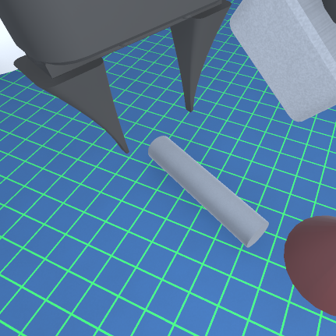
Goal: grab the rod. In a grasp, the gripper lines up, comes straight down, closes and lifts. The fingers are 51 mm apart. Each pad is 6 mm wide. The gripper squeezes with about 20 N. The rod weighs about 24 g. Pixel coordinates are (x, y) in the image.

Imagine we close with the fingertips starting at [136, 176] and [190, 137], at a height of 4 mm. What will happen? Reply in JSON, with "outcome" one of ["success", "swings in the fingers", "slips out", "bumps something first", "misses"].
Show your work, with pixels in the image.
Way in: clear.
The fingers overlap it by 15 mm from their tips.
Width at the pads: 18 mm
Once gripped, the pads press on it head-on.
Weight: about 24 g
Center of mass: [203, 186], 42 mm horizontally from the middle of where it's gripped
The pads can hold that.
Answer: {"outcome": "success"}
